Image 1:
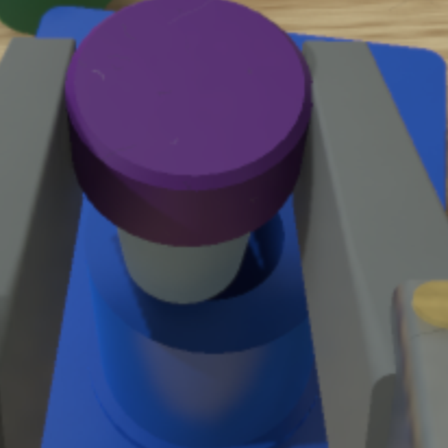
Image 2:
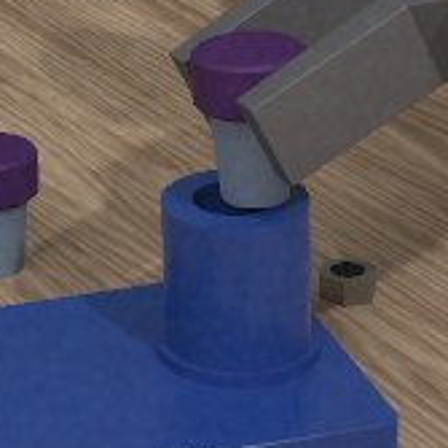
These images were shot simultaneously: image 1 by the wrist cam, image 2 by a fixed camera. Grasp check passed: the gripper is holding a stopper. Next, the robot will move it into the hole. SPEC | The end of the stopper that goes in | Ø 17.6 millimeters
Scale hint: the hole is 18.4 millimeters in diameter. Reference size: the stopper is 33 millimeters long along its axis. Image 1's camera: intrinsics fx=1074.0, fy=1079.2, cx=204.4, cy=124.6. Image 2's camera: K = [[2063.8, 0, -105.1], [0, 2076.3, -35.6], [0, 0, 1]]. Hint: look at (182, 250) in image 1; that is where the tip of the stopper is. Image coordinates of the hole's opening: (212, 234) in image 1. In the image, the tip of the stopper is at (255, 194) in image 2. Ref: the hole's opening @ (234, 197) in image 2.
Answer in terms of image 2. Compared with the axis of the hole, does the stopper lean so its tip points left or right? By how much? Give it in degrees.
1° right
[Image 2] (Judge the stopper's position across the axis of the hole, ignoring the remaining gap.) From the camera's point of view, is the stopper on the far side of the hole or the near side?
The near side
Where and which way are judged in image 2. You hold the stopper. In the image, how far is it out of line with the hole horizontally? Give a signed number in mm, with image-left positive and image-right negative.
-4.5 mm
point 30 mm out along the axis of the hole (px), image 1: (218, 89)
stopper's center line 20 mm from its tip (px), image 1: (186, 157)
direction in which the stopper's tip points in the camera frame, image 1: [-0.04, 0.59, 0.80]
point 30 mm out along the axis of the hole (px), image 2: (231, 68)
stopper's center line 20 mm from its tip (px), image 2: (251, 107)
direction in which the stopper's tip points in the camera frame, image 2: [0.10, 0.95, 0.29]
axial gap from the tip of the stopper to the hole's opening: 1.6 mm
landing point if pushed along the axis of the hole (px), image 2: (255, 201)
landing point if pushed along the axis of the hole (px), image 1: (182, 256)
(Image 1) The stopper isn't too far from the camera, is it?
No, it isn't.
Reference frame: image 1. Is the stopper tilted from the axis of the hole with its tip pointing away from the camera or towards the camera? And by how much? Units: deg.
1° towards
